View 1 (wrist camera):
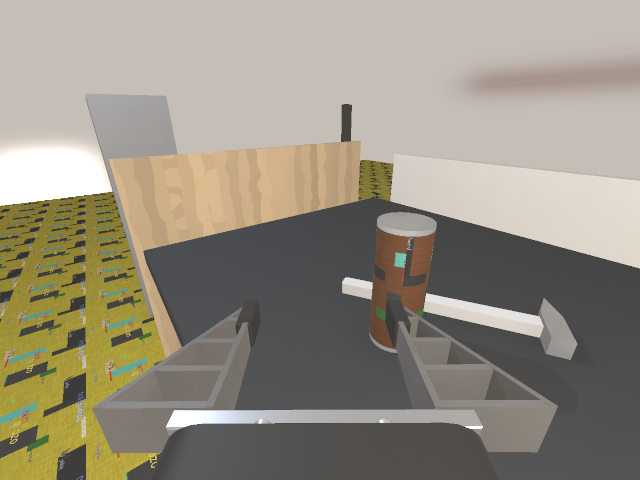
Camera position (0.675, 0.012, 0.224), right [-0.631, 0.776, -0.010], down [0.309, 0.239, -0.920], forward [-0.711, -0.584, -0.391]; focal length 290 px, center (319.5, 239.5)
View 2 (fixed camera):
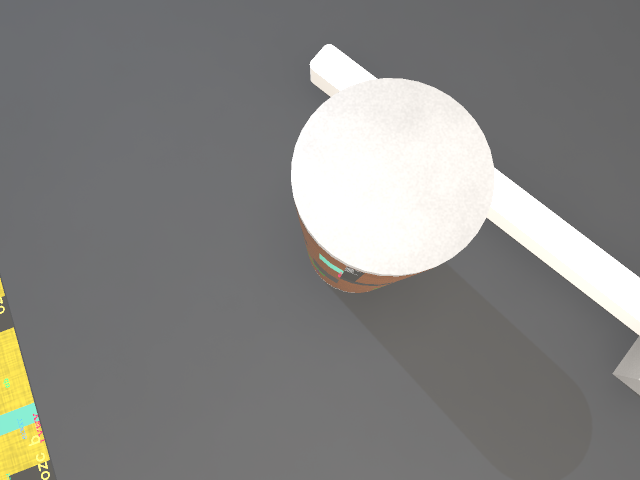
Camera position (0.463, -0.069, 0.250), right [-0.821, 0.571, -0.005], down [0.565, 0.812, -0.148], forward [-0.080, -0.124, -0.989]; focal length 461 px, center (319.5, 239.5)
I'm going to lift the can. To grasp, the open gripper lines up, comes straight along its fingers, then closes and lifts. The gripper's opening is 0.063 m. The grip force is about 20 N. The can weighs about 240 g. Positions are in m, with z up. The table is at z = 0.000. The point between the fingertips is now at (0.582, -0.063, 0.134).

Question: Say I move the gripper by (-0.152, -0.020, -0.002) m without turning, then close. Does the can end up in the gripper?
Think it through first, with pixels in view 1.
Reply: Open fingertips: (374, 224) and (443, 224)
Their height above the table: 0.132 m
Way in: clear.
The fingers overlap it by 0.022 m from their tips.
Width at the pads: 0.051 m
Once gripped, the pads press on it about 15° from head-on.
Weight: about 240 g
Center of mass: (399, 283)
The pads can hold that.
Answer: Yes

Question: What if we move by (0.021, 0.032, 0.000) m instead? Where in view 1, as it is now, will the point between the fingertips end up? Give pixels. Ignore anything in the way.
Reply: (353, 368)

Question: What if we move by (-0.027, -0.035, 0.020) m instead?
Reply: (305, 241)
